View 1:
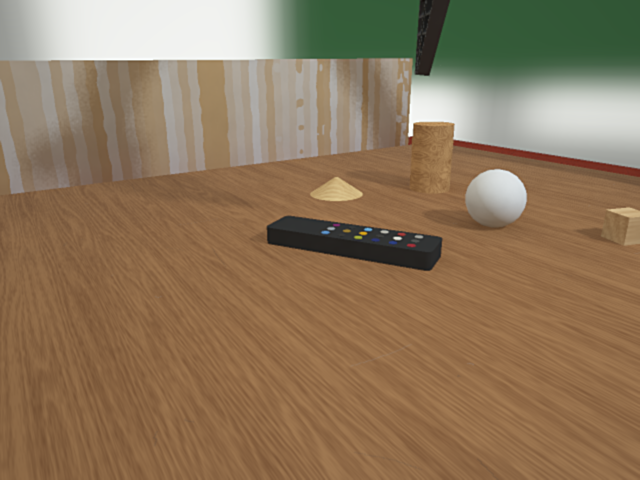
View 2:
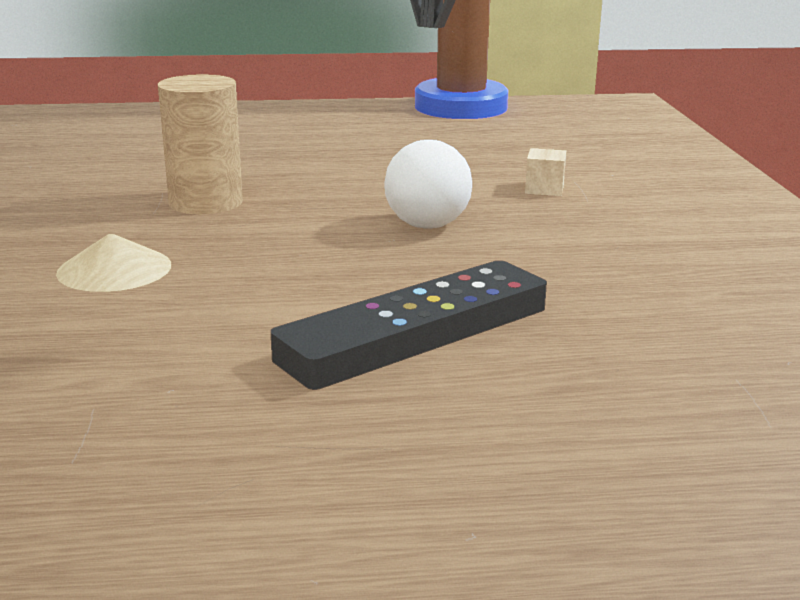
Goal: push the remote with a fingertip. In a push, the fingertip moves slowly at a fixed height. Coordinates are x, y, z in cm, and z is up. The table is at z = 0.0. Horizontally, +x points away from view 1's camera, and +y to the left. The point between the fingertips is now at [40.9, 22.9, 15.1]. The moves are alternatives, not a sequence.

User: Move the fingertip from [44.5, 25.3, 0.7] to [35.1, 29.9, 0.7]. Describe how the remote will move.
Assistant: It slides, and turns clockwise by about 40° (seen from above).

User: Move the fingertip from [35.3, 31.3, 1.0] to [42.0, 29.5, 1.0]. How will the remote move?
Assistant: It slides, and turns clockwise by about 40° (seen from above).

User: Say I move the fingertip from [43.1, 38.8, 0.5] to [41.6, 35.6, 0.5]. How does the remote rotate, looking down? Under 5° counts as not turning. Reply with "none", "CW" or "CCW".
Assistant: none

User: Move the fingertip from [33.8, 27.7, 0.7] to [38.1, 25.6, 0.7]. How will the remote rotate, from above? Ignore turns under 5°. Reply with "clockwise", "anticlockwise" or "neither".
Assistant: anticlockwise

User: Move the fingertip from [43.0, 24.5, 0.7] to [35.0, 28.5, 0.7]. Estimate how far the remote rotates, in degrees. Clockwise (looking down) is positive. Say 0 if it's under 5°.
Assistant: 39

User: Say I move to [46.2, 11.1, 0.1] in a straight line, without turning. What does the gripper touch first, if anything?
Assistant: The ball

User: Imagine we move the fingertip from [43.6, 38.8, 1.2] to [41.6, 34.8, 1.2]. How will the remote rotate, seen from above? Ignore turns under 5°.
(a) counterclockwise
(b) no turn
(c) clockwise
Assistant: b

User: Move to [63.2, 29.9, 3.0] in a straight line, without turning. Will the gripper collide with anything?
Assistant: No.

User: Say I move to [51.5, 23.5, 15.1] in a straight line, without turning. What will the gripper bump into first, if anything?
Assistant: Nothing

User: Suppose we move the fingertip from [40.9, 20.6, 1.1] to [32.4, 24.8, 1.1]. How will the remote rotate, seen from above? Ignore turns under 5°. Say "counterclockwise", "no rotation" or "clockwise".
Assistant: clockwise
